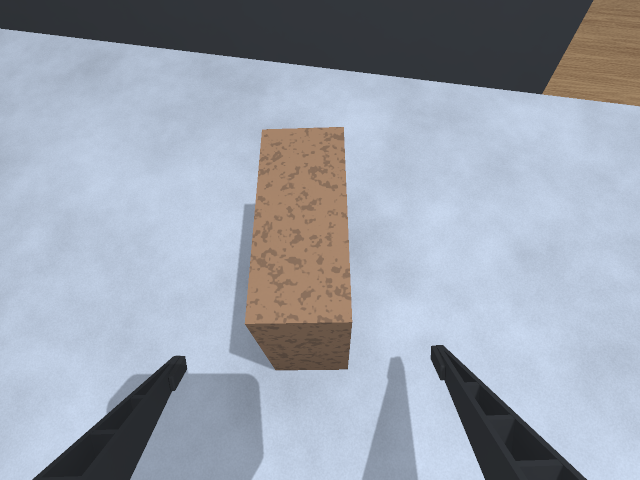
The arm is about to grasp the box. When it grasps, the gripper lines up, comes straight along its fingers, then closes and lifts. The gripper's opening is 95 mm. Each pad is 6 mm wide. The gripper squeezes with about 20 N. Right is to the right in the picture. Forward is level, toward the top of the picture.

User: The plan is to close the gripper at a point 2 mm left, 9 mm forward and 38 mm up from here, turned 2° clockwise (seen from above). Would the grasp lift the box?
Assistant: No
